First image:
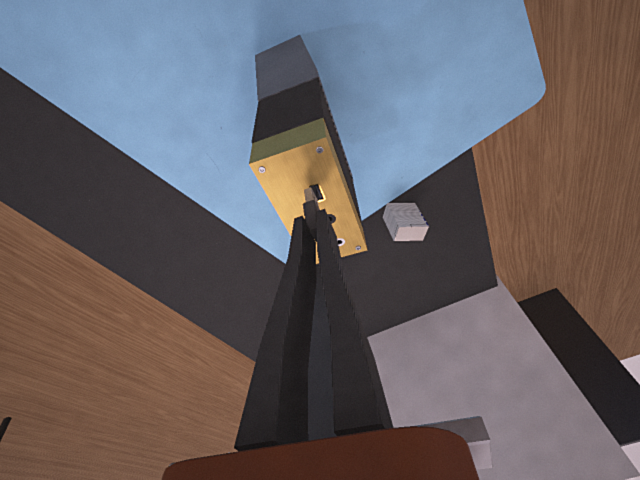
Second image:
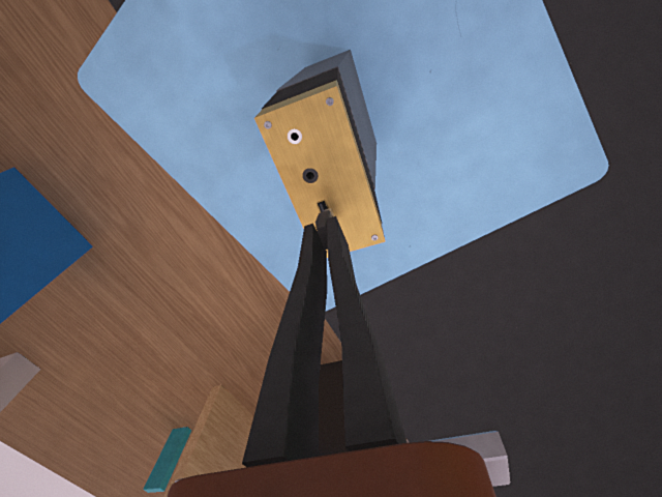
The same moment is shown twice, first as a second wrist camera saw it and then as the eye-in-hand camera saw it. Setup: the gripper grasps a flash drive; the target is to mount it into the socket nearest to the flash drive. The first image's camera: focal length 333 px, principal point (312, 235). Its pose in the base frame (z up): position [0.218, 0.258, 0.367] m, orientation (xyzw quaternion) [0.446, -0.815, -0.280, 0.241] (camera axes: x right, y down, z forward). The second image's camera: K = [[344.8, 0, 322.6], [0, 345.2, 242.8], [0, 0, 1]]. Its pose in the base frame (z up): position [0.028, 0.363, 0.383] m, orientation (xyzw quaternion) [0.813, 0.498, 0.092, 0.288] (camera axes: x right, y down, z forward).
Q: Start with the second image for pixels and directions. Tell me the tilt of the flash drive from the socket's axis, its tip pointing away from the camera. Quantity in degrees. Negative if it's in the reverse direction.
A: 8

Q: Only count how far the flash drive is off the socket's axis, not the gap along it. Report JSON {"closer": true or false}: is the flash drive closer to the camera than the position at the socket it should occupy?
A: {"closer": false}

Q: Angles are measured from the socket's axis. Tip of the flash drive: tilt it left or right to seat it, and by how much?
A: Left by 5°

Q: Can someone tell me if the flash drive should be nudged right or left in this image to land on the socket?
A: It should be nudged left.

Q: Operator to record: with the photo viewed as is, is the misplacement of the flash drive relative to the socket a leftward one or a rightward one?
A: Rightward

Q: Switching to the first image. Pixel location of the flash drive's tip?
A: (310, 194)

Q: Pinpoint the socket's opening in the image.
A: (317, 192)

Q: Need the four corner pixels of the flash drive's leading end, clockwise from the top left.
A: (303, 189), (310, 186), (317, 199), (310, 202)

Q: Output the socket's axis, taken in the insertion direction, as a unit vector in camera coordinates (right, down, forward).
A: [-0.04, -0.70, 0.71]

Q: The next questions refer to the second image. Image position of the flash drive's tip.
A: (331, 218)

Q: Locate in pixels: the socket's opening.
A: (324, 210)

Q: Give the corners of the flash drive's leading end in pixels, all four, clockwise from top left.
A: (324, 209), (331, 207), (338, 226), (330, 228)

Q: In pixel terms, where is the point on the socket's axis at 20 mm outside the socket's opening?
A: (322, 227)

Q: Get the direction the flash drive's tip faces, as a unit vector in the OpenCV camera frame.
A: [0.12, -0.41, 0.91]

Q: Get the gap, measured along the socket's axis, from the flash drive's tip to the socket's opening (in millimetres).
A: 4.8

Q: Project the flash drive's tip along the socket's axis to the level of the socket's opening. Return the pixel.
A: (331, 214)

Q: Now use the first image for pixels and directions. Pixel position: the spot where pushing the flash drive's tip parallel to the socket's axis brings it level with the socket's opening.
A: (310, 189)
